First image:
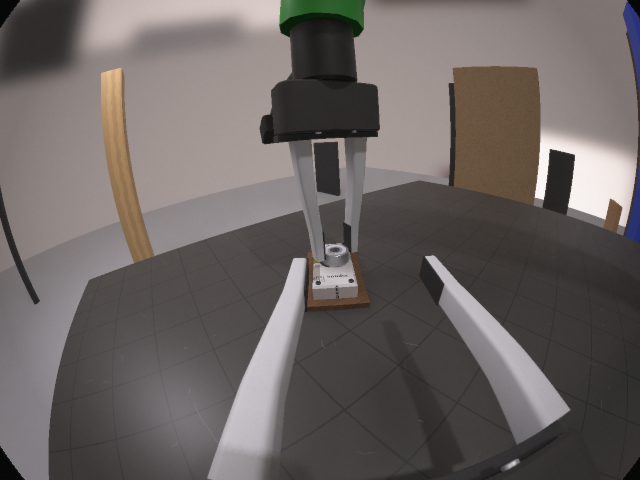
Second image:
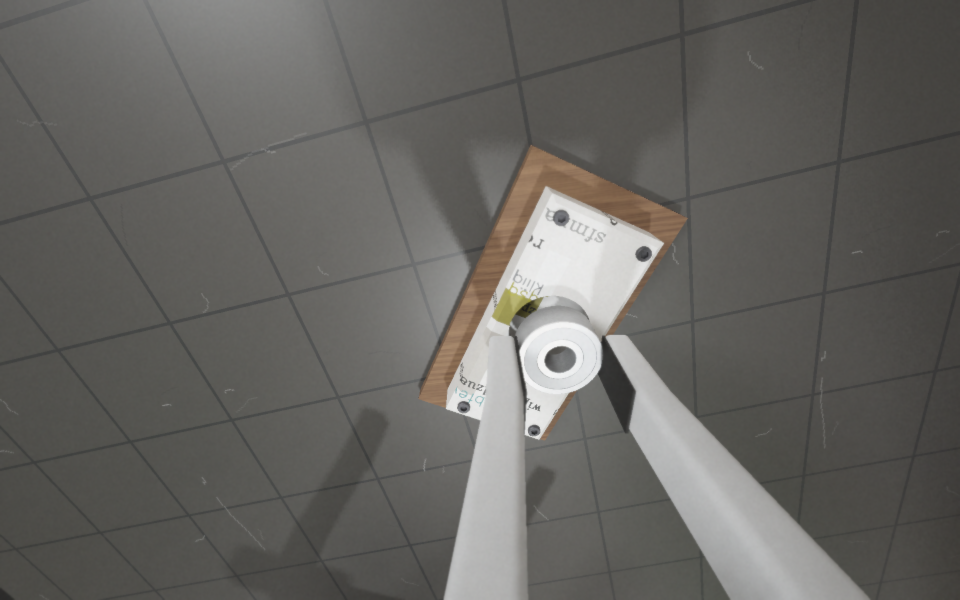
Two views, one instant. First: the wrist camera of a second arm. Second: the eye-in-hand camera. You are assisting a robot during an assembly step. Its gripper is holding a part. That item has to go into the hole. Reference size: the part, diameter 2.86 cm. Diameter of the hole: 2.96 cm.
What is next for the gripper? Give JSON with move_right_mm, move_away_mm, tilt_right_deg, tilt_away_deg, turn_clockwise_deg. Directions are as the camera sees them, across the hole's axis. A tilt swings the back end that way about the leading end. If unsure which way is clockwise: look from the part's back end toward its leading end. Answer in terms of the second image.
{"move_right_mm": -0.7, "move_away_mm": -2.8, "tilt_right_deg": 0, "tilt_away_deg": 0, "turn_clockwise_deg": 0}
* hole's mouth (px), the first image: (333, 260)
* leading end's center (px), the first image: (335, 259)
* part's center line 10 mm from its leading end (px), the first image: (335, 251)
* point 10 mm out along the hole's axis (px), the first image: (332, 252)
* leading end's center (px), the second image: (554, 341)
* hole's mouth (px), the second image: (549, 333)
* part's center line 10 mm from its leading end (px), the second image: (559, 356)
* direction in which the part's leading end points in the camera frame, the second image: [-0.01, -0.42, 0.91]
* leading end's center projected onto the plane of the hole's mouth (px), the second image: (553, 338)
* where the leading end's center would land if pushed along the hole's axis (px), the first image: (335, 261)
